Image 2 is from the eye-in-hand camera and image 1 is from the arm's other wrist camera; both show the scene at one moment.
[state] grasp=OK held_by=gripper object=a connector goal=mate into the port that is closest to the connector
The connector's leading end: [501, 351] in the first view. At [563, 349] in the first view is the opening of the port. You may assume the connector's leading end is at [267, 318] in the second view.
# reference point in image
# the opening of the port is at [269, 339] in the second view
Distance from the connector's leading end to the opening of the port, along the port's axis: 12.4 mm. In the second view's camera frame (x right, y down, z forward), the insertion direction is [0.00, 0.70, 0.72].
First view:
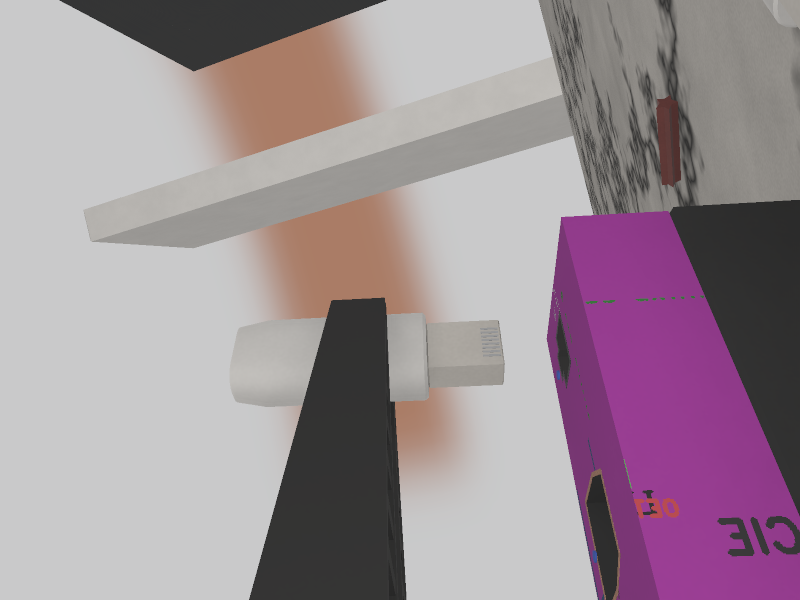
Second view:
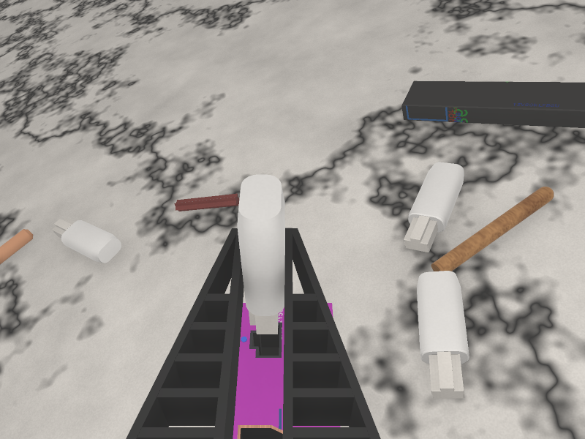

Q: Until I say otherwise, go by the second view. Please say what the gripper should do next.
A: It's lined up and straight, so push it straight in.
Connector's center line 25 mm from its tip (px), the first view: [378, 357]
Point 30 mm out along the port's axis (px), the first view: [414, 356]
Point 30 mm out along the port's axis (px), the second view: [265, 285]
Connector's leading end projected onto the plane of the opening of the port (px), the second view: [269, 339]
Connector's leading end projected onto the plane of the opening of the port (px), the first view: [563, 348]
